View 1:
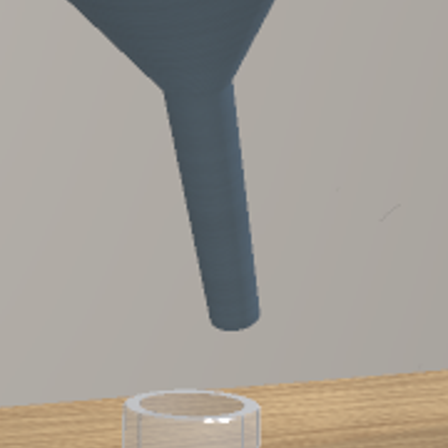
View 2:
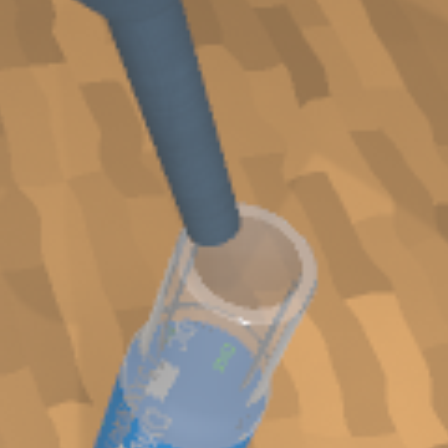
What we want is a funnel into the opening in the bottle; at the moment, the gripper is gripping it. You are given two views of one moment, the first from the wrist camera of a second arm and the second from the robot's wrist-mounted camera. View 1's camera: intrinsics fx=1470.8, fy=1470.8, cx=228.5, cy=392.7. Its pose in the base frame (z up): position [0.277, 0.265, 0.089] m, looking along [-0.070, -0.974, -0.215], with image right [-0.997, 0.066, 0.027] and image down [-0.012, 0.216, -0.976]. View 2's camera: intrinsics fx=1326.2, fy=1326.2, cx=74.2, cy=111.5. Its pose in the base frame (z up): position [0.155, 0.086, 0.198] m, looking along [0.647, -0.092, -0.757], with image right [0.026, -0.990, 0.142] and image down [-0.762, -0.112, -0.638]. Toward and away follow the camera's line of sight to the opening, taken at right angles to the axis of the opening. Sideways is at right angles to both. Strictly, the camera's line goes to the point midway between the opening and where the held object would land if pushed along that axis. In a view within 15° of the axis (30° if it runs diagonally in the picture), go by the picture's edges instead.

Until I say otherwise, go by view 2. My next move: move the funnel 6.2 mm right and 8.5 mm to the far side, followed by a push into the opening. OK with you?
Not yet. Tilt the funnel's top 28° right, pivoting on its leading end. Then make that move, and slide it straight in.
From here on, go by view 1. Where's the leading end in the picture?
(235, 316)
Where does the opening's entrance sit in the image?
(191, 404)
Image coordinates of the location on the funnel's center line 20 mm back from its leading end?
(216, 201)
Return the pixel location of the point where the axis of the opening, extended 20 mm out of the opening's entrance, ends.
(194, 277)
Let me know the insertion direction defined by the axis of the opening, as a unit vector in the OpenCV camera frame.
[-0.03, 0.98, 0.21]
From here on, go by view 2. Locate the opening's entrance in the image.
(247, 260)
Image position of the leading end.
(214, 226)
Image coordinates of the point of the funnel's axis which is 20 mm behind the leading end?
(178, 116)
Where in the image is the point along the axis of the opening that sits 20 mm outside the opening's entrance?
(282, 180)
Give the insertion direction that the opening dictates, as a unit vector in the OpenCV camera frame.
[-0.14, 0.64, 0.76]
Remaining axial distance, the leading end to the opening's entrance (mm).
15.6 mm
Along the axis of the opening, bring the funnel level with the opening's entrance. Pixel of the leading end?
(190, 287)
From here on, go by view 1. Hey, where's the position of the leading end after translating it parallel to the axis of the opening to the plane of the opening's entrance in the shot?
(232, 417)
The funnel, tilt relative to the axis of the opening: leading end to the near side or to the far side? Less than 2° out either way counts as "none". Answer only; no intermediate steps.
far side
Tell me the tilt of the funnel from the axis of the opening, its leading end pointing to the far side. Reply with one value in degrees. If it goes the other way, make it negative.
26
